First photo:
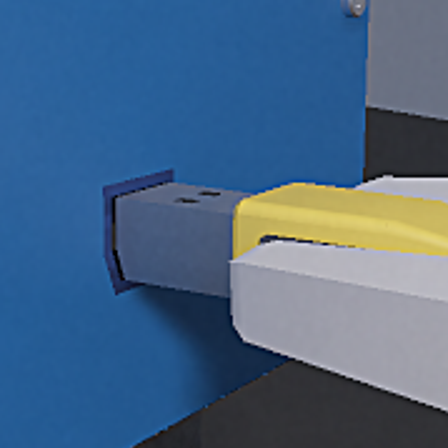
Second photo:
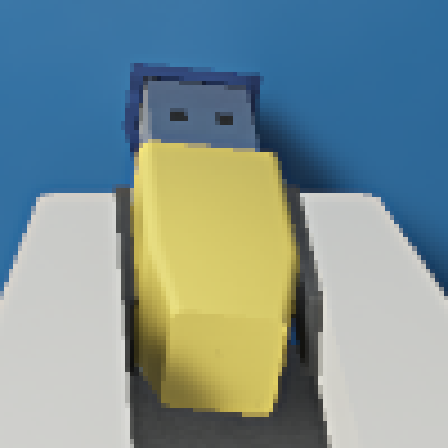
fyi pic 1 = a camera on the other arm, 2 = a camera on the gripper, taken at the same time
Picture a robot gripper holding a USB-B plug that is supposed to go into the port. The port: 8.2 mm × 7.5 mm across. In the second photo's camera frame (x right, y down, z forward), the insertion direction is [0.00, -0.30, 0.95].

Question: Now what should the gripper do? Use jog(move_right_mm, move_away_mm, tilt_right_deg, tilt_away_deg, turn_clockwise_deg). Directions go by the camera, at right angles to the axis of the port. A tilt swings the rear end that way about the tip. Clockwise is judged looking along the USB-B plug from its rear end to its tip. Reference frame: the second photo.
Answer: jog(-0.1, 0.1, 0, 0, 0)
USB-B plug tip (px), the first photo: (141,231)
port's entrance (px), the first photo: (139,231)
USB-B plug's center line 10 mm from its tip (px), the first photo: (242,246)
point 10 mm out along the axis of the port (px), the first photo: (240,247)
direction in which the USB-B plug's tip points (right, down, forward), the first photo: [-0.90, -0.13, 0.42]
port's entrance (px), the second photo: (189,123)
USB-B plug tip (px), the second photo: (190,123)
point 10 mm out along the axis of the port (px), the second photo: (197,188)
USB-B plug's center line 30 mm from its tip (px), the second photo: (220,347)
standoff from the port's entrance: 0.2 mm
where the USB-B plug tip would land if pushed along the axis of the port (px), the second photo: (190,122)
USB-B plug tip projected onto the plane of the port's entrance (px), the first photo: (140,230)

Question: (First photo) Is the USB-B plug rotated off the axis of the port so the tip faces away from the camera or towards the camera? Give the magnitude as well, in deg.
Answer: 0°
